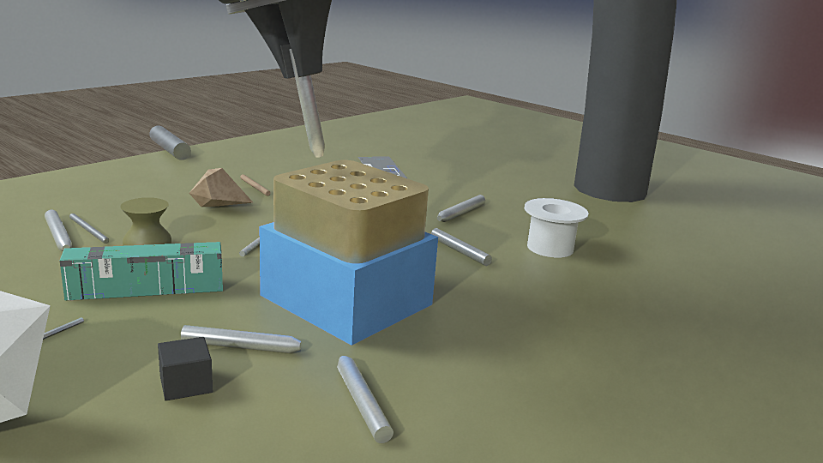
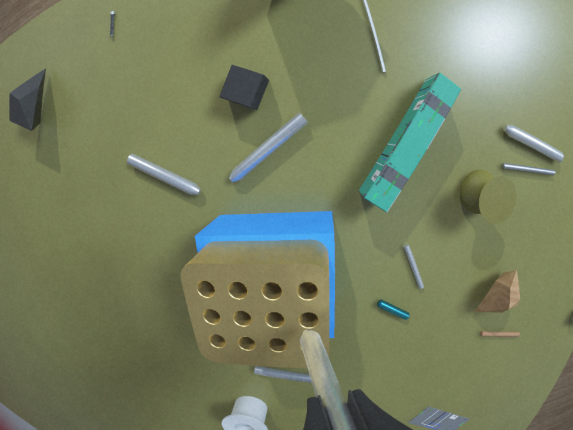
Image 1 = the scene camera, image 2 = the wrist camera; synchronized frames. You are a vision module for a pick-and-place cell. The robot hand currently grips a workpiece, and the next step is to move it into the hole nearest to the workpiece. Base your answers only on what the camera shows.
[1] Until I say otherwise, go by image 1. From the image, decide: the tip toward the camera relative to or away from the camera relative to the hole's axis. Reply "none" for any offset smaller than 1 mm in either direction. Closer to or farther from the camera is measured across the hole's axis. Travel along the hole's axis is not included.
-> none
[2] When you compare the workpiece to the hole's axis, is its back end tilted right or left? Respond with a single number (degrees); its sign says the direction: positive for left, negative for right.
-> 13
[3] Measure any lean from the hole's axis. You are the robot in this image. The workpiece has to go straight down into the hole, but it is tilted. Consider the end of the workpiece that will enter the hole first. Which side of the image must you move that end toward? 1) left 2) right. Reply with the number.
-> 1
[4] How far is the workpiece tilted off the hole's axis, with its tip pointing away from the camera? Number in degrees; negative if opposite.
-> -7
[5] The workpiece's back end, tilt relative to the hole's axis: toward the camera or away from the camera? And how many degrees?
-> Away, 7°
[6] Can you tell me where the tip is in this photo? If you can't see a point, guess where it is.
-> (319, 156)
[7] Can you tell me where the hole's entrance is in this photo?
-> (318, 171)
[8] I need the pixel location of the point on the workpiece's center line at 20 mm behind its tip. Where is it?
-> (312, 124)
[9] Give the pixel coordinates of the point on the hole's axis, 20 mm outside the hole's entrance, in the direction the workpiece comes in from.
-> (319, 140)
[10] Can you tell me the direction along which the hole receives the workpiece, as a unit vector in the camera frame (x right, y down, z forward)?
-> [-0.07, 0.92, 0.38]
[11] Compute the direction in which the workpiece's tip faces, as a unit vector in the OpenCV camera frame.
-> [0.16, 0.94, 0.28]
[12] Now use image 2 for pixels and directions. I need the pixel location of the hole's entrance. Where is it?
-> (308, 320)
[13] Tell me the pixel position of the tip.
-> (308, 333)
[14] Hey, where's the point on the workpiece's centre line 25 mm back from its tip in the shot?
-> (318, 365)
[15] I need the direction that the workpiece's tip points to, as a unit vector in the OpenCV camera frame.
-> [-0.11, -0.17, 0.98]
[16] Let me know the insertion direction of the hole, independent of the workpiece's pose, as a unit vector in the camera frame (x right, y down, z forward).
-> [0.13, -0.27, 0.96]
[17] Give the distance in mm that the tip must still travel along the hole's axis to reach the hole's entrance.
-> 9.7 mm
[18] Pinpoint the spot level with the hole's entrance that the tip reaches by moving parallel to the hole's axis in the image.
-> (309, 321)
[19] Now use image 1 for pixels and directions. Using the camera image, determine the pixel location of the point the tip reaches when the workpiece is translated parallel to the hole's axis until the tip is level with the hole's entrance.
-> (319, 171)
